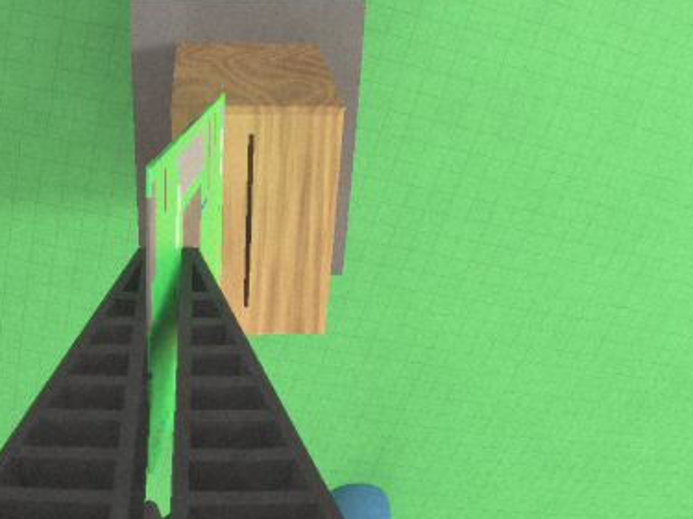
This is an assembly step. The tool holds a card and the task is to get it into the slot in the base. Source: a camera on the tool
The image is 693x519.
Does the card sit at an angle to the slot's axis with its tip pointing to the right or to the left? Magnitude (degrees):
7.8° right
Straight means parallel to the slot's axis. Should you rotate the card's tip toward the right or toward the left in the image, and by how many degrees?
Toward the left, 7.8°
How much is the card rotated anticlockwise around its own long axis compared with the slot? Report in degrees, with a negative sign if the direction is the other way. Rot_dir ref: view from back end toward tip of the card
-0.2
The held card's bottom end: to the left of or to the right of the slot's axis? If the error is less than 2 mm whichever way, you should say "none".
left
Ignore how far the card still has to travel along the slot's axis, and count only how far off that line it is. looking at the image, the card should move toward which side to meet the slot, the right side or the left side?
the right side
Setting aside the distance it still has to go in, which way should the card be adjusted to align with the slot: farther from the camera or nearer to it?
Farther
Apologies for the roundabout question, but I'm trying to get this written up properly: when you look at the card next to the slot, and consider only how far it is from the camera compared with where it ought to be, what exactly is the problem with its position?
It's too close to the camera
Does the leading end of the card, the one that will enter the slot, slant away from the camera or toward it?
away
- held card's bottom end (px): (220, 197)
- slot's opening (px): (248, 226)
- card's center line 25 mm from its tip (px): (206, 224)
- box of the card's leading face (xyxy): [216, 98, 225, 290]
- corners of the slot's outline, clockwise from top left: (248, 136), (254, 136), (248, 305), (243, 305)
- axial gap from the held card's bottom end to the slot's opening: 6.4 mm
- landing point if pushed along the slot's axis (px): (220, 185)
